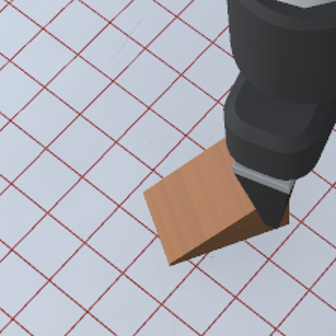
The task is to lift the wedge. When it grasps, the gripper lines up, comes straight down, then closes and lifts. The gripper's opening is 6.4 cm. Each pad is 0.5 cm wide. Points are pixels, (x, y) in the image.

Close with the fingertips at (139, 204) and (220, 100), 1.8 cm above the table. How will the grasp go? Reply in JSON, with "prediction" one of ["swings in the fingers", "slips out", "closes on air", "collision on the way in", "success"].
{"prediction": "closes on air"}
